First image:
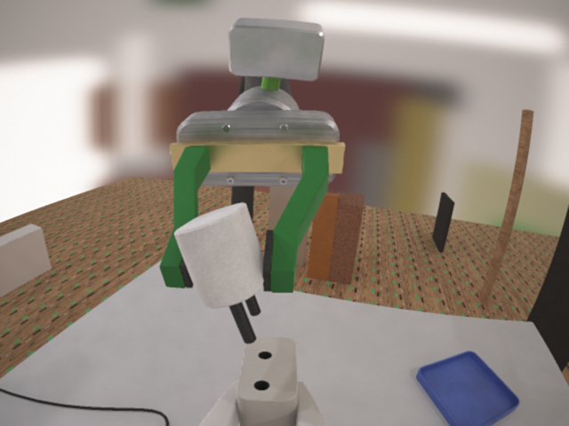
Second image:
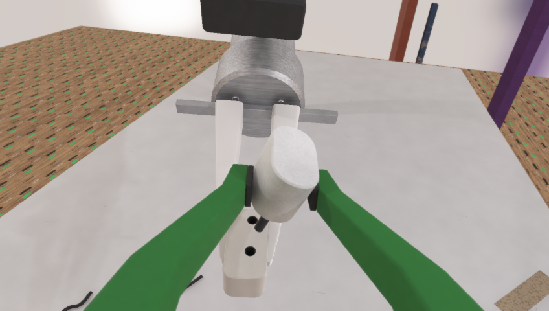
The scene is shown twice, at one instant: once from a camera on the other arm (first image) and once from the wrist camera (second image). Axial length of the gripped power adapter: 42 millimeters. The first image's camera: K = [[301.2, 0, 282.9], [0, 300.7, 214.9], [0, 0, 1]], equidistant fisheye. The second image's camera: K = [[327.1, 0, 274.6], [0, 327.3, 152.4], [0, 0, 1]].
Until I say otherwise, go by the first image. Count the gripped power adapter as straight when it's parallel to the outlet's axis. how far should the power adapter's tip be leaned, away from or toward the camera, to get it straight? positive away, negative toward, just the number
+2°
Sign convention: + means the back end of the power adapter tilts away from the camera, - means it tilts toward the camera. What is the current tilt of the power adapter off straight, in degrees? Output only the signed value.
+2
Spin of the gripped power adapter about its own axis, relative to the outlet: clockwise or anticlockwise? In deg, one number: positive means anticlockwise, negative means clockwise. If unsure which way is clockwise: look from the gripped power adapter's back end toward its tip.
0
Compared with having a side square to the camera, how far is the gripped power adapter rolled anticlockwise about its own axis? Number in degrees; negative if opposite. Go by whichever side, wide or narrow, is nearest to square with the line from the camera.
-17
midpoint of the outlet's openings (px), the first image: (263, 369)
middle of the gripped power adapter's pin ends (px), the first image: (253, 326)
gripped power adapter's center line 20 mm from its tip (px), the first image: (234, 277)
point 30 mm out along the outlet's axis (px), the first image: (262, 301)
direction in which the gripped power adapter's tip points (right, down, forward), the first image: [0.29, 0.94, 0.16]
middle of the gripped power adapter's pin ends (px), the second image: (259, 212)
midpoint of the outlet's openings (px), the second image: (251, 234)
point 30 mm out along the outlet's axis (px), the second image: (253, 197)
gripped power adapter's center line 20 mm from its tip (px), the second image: (275, 186)
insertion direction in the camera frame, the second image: [-0.08, 0.74, 0.67]
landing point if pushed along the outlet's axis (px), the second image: (257, 235)
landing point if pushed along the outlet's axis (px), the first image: (255, 368)
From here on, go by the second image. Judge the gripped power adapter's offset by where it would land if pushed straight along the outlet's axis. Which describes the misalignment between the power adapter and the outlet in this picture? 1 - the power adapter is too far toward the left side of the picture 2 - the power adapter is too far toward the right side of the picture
2
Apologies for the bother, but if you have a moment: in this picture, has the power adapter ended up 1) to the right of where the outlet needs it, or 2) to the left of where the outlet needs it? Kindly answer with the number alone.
1
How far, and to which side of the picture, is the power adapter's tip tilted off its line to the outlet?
18° to the left
